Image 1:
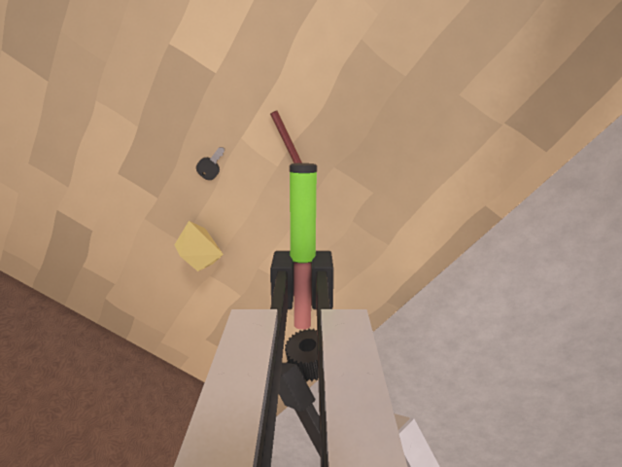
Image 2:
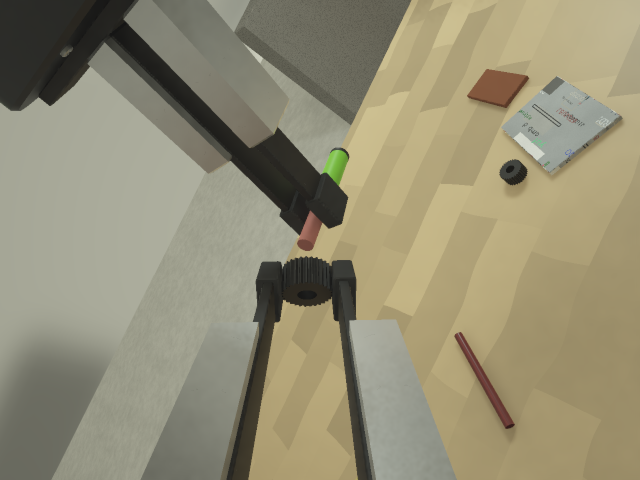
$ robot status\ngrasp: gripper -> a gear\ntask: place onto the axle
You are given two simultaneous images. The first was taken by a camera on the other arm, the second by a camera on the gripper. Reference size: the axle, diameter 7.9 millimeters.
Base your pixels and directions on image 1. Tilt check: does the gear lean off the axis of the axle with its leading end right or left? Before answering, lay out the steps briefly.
Leading end at (307, 344)
10 mm back along its center line: (310, 359)
If it were straight, that would be at (307, 363)
The difference has a component of 2.8 px right
At about 2.05 px/mm, that's 2.8 / 2.05 = 1.4 mm
Its tail end leans asin(1.4 / 10) = 8° that way, so its leading end points left
=> left
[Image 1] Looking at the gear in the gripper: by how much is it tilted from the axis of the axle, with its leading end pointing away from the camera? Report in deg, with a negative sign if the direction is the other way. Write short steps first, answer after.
Leading end at (307, 344)
10 mm back along its center line: (310, 359)
If it were straight, that would be at (307, 363)
The difference has a component of 3.1 px away from the camera
At about 1.19 px/mm, that's 3.1 / 1.19 = 2.6 mm
Its tail end leans asin(2.6 / 10) = 15° that way, so its leading end points toward the camera
=> -15
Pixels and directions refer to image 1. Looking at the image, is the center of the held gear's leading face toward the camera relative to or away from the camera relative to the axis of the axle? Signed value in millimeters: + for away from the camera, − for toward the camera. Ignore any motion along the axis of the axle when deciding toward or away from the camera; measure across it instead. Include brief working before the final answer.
Image 1: leading end at (307, 344), axle at (302, 325)
Image 2: leading end at (306, 269), axle at (305, 245)
Let g be the gap along the axis, d the offset away from image 1's camera, and s the offset to the right in image 1
s ≈ 2.4 mm
In image 1 it looks 9.2 mm out along the axis: 0.88 g - 0.48 d = 9.2
In image 2 it looks 10.0 mm out along the axis: 0.77 g + 0.39 d - 0.51 s = 10.0
Solving: g = 12.6 mm, d = 3.9 mm
=> 3.9
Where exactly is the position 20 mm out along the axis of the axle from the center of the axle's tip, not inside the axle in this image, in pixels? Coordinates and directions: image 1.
(302, 363)
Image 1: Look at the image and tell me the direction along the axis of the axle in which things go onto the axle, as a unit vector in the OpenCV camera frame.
[0.01, -0.96, -0.28]
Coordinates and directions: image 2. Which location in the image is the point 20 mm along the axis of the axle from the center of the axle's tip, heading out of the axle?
(292, 278)
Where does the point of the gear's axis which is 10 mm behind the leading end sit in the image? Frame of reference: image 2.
(307, 289)
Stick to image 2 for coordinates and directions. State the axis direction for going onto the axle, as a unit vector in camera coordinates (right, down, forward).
[0.25, -0.71, 0.65]
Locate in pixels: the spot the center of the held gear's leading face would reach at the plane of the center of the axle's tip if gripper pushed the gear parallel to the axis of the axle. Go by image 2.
(314, 249)
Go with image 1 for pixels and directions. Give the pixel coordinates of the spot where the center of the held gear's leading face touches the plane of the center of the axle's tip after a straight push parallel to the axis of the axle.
(307, 321)
